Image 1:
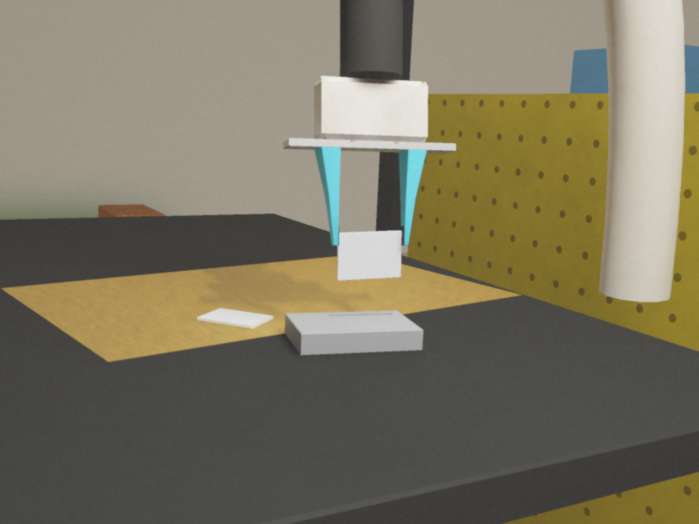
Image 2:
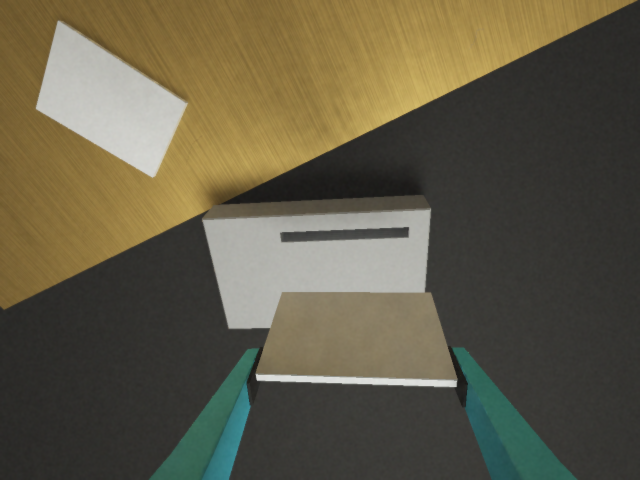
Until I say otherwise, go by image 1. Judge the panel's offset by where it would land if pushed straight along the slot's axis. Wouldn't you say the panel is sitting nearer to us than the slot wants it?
Yes

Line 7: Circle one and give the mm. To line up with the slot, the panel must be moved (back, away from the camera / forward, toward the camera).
Back, away from the camera, 6.6 mm

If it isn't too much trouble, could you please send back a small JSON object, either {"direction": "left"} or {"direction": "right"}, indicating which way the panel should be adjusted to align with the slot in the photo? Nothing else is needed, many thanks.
{"direction": "left"}

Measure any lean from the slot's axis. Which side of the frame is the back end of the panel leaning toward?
Left

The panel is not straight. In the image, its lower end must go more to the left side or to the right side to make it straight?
left

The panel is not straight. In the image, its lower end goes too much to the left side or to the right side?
right
